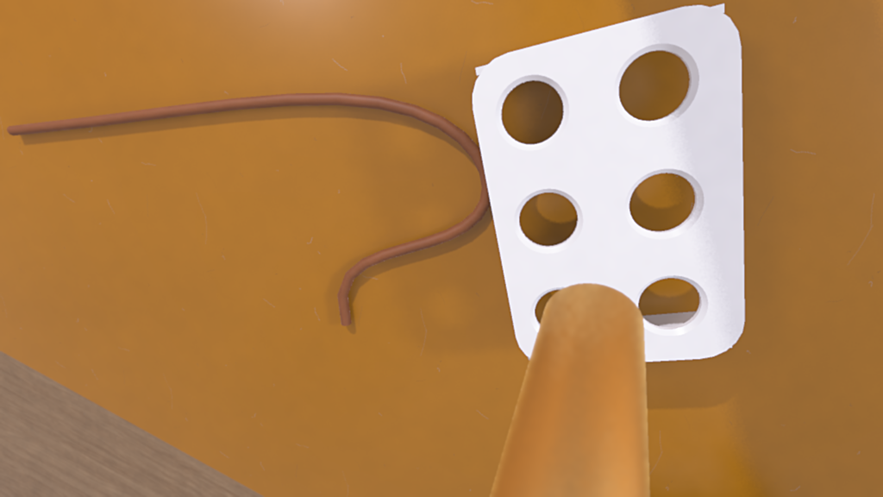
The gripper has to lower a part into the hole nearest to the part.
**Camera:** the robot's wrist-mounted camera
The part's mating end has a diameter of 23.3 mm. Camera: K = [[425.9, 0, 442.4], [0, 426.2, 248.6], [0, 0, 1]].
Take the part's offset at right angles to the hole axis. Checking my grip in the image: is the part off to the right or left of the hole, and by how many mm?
Right, 10 mm

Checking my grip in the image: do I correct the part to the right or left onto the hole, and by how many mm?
Left, 10 mm

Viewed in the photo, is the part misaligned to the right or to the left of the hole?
Right

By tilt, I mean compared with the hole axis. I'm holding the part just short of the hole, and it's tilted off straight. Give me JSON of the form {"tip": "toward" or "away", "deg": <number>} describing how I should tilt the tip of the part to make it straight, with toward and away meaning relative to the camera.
{"tip": "away", "deg": 8}

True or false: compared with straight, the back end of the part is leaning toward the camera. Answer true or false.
false

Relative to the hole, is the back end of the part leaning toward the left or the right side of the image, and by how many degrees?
Toward the left side, 10 degrees
